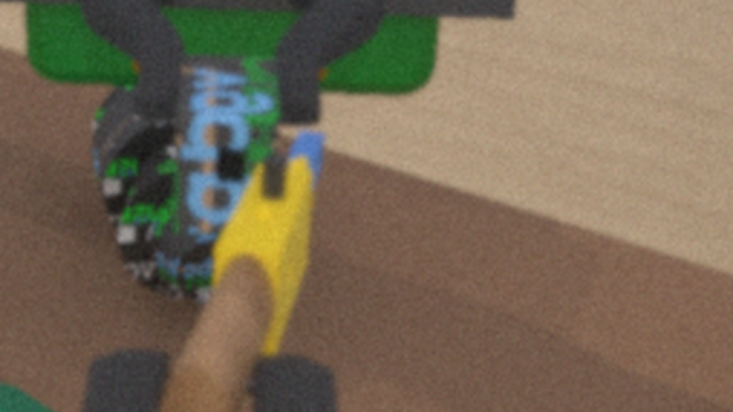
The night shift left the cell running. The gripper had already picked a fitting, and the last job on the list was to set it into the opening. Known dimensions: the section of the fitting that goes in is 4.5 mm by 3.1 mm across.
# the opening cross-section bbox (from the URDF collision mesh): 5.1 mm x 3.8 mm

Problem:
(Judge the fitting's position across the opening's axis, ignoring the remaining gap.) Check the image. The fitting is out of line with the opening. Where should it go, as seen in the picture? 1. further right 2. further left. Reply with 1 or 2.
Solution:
2
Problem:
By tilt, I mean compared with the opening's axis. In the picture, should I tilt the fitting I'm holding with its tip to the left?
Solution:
Yes
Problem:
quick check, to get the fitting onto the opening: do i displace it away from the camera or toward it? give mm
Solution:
away from the camera, 2.7 mm
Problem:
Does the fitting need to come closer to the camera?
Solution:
No.
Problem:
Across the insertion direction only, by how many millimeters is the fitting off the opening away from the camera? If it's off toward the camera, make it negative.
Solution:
-2.7 mm
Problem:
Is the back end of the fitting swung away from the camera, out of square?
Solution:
No
